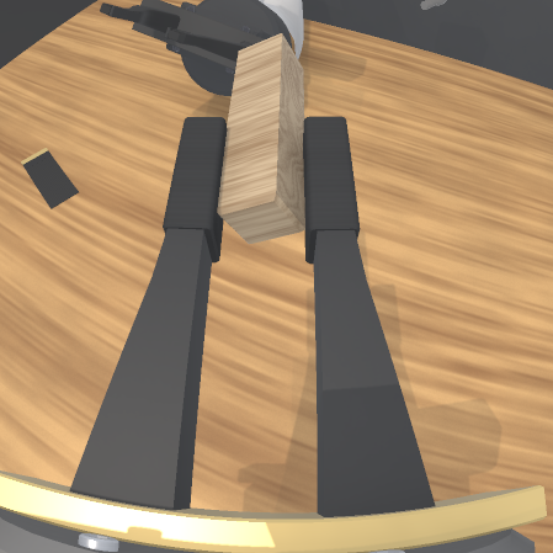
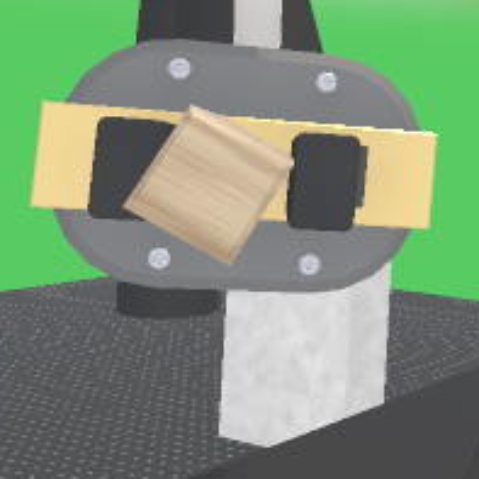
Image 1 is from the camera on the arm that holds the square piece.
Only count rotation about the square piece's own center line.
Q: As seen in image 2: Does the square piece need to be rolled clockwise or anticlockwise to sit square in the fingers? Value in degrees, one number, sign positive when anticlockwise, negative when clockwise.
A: 26
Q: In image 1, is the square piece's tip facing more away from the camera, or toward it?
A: Away
